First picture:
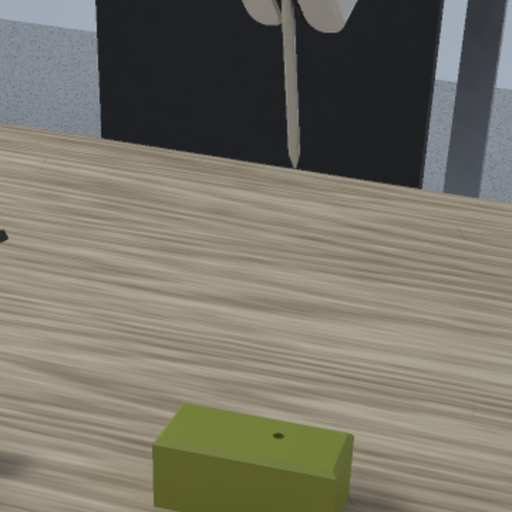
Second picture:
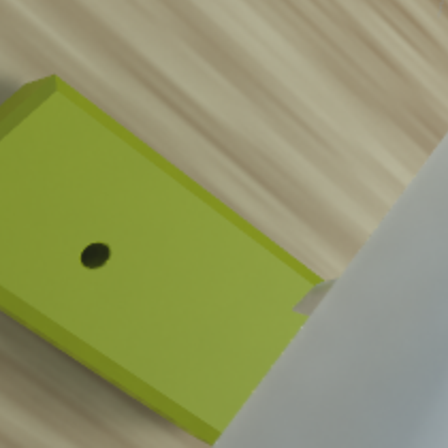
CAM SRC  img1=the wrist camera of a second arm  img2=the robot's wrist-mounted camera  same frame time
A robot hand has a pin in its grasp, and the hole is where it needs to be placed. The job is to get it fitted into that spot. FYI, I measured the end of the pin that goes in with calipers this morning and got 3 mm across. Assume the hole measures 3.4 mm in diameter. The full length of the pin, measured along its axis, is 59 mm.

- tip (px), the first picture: (294, 168)
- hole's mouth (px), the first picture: (278, 435)
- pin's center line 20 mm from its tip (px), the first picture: (291, 98)
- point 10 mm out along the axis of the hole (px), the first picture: (280, 407)
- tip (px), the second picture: (294, 308)
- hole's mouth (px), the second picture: (95, 255)
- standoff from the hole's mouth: 82.9 mm
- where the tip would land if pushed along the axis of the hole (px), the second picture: (86, 262)
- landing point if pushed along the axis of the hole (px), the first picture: (280, 433)

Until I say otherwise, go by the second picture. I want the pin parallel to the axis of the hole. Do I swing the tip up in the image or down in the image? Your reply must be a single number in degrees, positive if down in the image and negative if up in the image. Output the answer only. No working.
-12

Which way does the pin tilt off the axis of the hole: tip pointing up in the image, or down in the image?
down

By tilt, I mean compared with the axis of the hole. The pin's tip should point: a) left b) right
b

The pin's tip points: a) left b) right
a

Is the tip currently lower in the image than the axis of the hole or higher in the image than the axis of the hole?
lower

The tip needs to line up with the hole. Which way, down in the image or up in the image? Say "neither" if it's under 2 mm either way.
neither
